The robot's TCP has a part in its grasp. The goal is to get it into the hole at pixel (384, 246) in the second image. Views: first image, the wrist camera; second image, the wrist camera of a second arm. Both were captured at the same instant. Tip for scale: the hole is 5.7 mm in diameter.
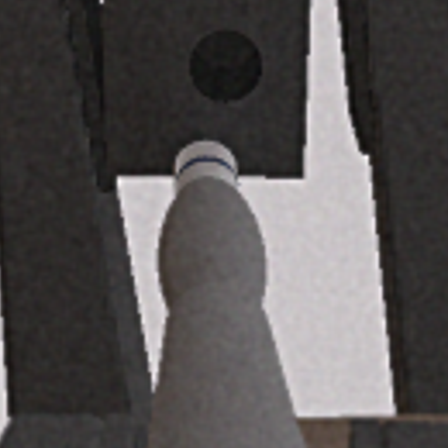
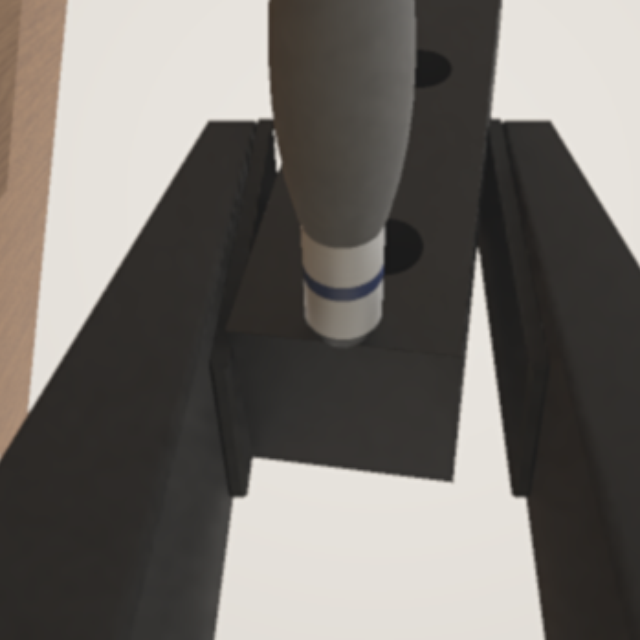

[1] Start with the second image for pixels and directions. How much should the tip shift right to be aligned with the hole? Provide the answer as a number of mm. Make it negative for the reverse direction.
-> +3.1
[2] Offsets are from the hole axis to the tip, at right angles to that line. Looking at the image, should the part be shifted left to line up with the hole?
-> No
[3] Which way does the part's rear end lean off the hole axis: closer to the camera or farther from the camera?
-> farther
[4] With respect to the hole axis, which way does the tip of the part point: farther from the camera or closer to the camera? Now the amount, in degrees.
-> closer, 2°
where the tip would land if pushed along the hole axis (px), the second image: [343, 329]
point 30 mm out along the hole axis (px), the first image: [224, 226]
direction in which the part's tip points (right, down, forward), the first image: [-0.02, -0.54, 0.84]
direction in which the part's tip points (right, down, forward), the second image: [-0.02, 0.75, 0.66]
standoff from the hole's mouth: 0.3 mm
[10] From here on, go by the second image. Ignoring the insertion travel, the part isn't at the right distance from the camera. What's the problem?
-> It's too close to the camera.
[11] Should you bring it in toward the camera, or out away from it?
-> Out away from it
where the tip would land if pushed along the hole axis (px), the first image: [204, 163]
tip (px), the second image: [343, 326]
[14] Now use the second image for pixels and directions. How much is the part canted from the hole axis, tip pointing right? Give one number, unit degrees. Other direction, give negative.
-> -3
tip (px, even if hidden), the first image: [204, 165]
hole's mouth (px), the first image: [225, 66]
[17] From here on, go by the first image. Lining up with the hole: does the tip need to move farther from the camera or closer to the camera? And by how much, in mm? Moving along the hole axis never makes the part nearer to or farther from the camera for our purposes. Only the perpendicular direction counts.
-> closer, 7.9 mm
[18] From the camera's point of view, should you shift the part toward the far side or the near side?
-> The near side
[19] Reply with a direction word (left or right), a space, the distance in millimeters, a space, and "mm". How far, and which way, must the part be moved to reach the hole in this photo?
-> right 1.5 mm
